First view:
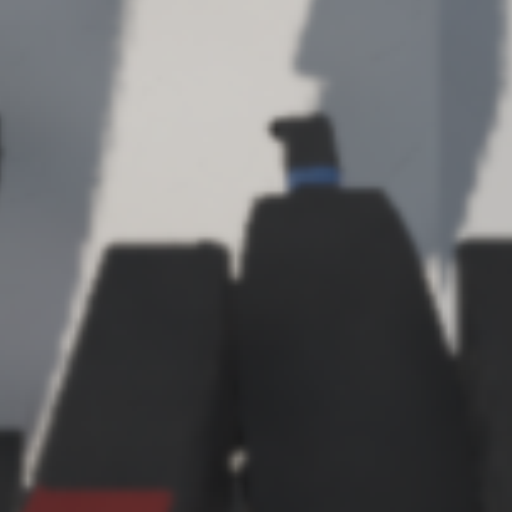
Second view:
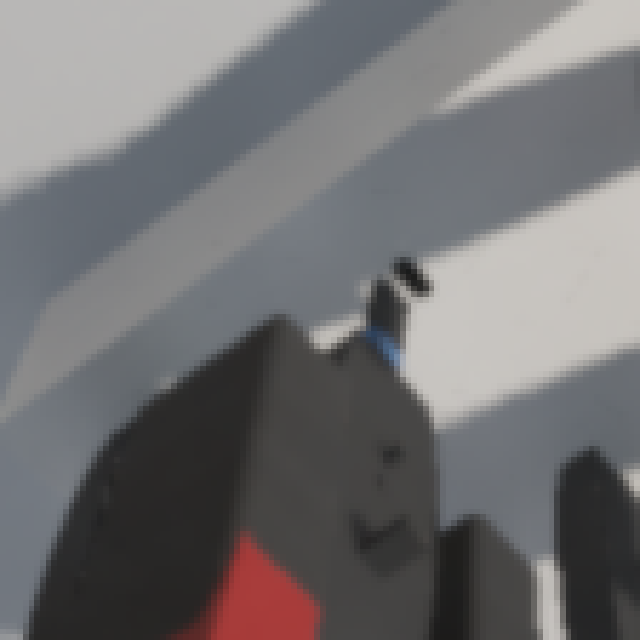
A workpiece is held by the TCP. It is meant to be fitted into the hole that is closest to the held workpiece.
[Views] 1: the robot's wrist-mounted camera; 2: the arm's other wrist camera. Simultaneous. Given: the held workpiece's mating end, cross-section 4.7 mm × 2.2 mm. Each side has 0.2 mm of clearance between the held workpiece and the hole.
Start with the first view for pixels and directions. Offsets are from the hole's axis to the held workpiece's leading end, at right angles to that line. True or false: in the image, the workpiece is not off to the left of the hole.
True
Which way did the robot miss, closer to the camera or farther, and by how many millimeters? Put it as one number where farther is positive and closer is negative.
-1.8 mm
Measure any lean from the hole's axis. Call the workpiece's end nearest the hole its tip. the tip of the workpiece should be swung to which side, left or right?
right
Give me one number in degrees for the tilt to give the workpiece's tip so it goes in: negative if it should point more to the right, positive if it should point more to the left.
-5°
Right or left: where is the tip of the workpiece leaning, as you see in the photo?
left
